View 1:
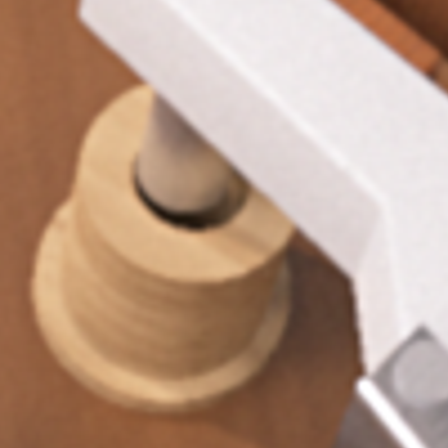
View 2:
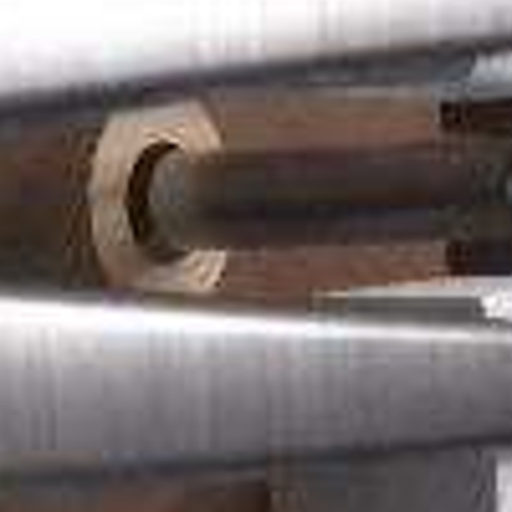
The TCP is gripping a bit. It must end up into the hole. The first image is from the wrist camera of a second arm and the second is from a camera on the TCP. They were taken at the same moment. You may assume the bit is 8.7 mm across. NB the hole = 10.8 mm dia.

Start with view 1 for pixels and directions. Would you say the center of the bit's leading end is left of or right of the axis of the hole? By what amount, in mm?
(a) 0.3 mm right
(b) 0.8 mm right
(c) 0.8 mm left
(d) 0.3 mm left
c

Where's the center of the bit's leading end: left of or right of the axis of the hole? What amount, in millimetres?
Left, 0.8 mm

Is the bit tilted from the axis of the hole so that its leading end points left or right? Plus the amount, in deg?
0 degrees
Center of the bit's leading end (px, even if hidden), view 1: (183, 172)
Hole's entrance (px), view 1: (191, 178)
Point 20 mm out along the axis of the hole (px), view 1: (220, 70)
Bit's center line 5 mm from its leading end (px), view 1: (190, 146)
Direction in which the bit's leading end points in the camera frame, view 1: [-0.06, 0.56, 0.82]
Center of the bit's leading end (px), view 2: (172, 201)
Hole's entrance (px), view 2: (165, 203)
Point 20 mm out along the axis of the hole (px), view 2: (353, 196)
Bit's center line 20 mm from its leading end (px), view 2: (360, 194)
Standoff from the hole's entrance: 0.2 mm
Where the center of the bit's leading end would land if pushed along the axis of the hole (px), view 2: (170, 201)
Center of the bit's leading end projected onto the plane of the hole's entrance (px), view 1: (183, 173)

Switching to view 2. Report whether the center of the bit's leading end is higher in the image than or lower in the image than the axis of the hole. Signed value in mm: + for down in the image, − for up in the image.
-0.2
